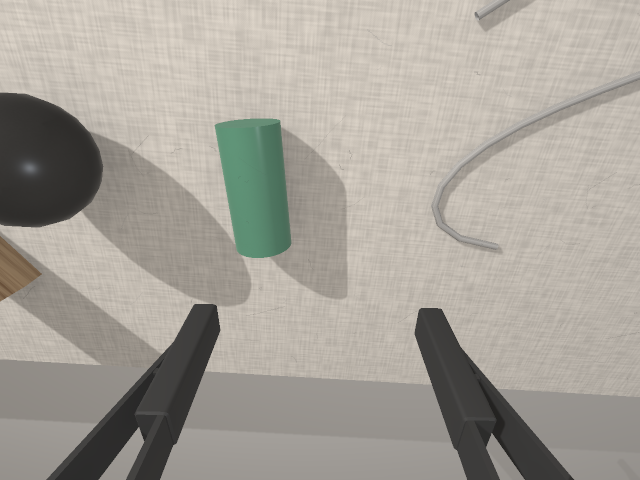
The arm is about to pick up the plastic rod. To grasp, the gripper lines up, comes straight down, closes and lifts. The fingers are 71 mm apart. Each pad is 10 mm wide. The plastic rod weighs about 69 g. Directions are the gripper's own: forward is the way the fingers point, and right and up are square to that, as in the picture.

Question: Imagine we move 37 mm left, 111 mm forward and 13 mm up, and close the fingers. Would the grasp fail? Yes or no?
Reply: No

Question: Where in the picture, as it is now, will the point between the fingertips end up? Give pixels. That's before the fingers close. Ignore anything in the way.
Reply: [261, 187]
